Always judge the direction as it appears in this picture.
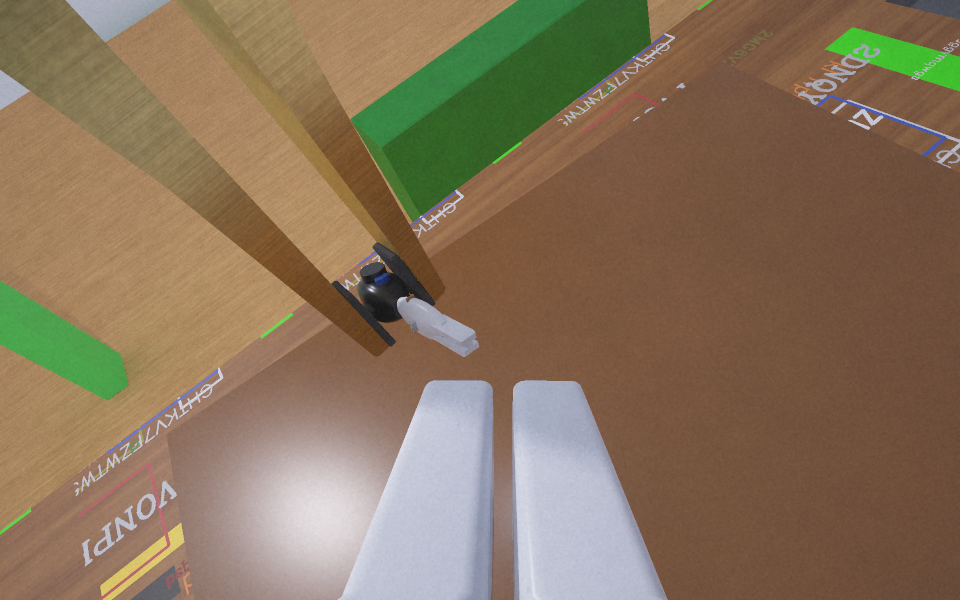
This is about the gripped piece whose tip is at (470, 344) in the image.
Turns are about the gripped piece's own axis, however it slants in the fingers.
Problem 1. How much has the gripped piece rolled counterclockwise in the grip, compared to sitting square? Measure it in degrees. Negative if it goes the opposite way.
-18.1
